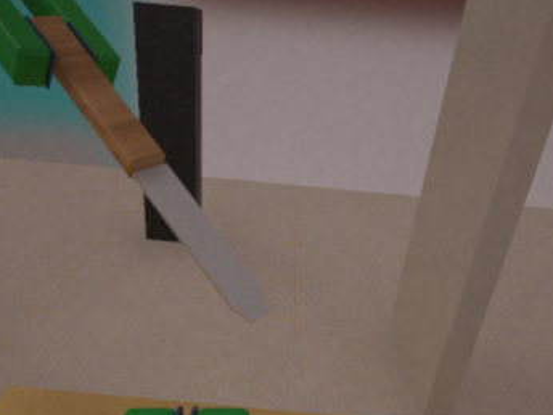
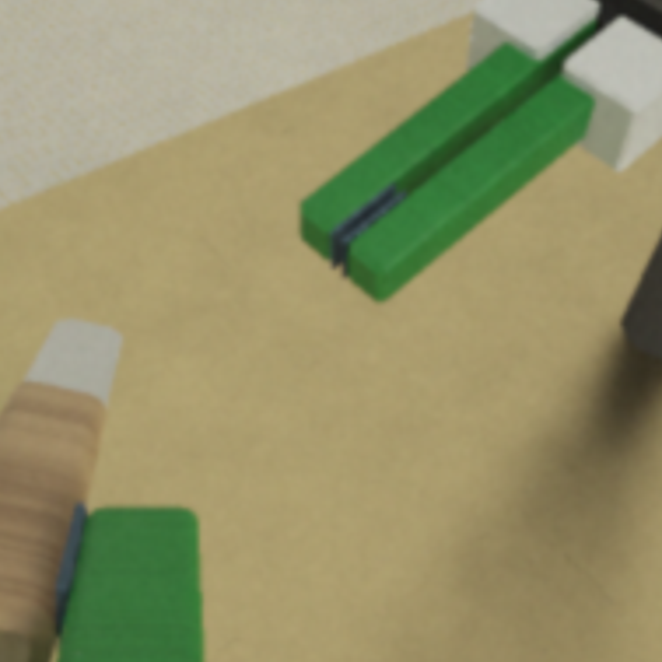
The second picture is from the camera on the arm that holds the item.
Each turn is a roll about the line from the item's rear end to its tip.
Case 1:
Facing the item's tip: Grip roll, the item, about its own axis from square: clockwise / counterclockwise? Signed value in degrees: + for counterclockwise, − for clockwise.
+13.3
